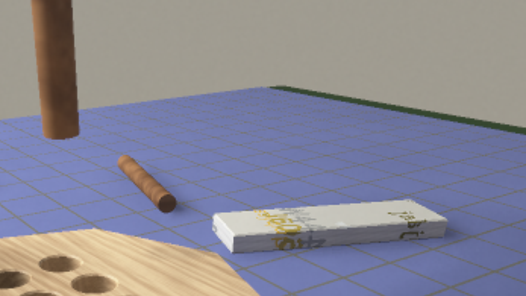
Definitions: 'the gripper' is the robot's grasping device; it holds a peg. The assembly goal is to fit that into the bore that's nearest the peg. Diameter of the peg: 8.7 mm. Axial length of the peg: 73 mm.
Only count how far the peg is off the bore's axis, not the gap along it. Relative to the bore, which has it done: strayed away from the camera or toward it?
toward

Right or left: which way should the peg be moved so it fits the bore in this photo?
left

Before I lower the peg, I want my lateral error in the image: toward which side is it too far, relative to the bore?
The right.

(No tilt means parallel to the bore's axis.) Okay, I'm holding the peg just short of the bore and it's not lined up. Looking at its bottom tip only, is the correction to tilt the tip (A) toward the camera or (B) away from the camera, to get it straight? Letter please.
A
